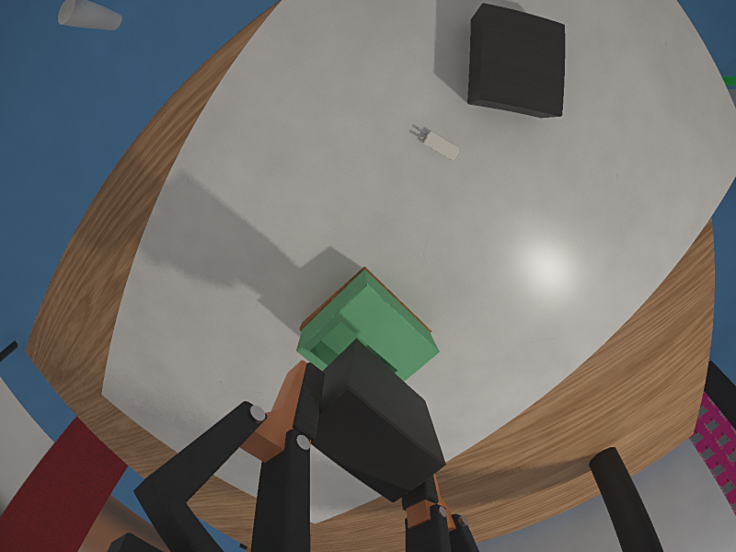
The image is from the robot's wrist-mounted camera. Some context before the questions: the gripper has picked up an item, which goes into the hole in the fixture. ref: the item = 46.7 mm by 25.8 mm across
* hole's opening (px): [354, 361]
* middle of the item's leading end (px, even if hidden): [372, 387]
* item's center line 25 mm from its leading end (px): [373, 412]
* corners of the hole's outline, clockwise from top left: [309, 350], [341, 321], [398, 370], [366, 395]
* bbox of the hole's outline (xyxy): [309, 321, 398, 395]
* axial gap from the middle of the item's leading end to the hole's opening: 38 mm
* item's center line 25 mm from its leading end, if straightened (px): [376, 421]
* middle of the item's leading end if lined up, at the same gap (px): [356, 400]
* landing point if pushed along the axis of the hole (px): [368, 349]
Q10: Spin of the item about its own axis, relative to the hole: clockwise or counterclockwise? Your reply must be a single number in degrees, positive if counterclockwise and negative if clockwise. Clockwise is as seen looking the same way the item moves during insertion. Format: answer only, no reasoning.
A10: 1
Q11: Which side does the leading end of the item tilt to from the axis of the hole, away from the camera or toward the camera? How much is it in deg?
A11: 12° away
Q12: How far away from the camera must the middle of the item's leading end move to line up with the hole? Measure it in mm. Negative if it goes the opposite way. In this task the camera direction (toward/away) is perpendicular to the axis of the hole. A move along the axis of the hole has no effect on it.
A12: 8
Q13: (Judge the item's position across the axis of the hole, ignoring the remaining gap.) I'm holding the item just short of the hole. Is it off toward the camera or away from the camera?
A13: It's off toward the camera.
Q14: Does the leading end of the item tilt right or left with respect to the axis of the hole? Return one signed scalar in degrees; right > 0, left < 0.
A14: 3
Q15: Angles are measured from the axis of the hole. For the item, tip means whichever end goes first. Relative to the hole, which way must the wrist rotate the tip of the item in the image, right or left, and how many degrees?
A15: Left, 3 degrees
